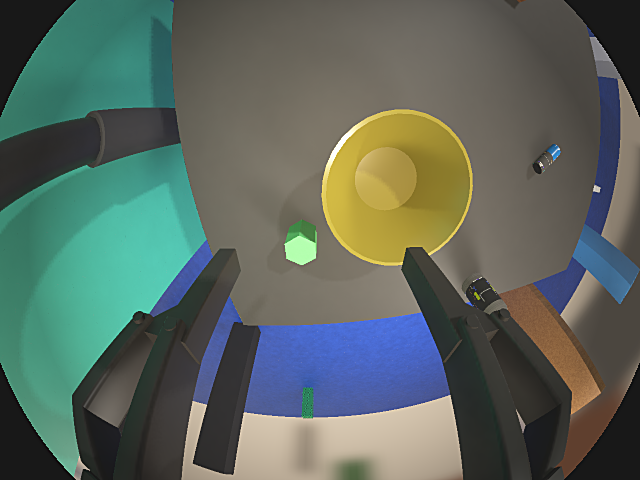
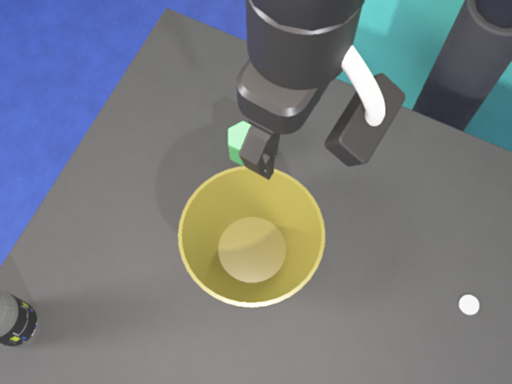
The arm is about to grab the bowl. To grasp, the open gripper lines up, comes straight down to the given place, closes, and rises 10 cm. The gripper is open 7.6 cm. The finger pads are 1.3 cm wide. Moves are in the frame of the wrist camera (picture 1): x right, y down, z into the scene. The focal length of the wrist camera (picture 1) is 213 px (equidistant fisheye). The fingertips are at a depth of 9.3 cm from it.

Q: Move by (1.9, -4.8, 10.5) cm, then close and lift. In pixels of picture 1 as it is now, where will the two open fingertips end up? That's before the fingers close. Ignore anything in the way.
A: (300, 199) and (379, 199)

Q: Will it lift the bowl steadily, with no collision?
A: No.

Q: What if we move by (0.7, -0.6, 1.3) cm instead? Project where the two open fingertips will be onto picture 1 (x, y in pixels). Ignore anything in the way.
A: (259, 247) and (406, 245)

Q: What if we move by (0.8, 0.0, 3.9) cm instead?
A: (273, 254) and (392, 253)

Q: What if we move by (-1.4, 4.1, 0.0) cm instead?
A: (220, 337) and (371, 342)

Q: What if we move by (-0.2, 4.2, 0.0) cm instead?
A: (240, 343) and (393, 343)

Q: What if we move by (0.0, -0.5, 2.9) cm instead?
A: (256, 246) and (385, 245)

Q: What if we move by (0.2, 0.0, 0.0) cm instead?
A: (242, 260) and (407, 259)

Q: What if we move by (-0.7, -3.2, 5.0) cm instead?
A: (256, 207) and (365, 206)

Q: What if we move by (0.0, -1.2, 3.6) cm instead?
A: (259, 236) and (381, 235)
